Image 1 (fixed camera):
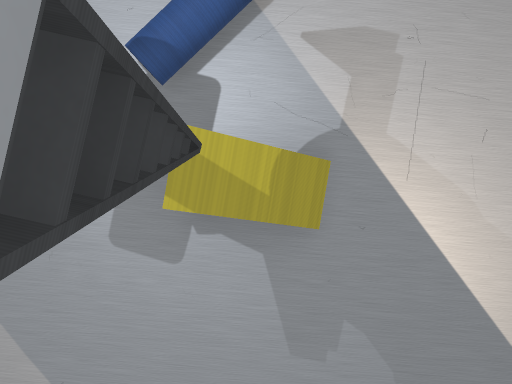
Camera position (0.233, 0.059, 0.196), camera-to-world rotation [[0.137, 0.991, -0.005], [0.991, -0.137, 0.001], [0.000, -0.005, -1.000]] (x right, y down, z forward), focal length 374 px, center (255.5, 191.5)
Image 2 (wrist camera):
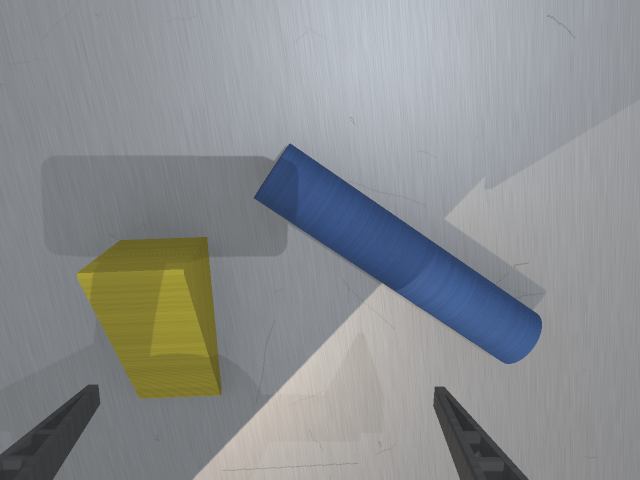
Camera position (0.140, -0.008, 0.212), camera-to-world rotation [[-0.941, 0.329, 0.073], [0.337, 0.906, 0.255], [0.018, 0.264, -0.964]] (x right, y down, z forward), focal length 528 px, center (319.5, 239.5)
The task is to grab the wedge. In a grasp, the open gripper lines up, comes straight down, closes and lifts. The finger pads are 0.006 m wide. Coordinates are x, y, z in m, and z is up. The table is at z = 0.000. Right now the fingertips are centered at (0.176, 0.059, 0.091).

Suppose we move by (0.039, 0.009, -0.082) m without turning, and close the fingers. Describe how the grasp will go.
It's held firmly, and lifts cleanly.

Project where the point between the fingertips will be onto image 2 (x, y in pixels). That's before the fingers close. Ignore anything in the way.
(203, 333)

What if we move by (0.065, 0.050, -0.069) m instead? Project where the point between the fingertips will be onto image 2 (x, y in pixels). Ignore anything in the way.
(179, 452)

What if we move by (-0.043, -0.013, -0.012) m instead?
(402, 280)

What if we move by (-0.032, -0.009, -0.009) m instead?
(371, 310)

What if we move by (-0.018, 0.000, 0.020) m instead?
(338, 419)

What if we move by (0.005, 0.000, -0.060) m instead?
(267, 309)

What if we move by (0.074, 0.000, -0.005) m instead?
(17, 468)
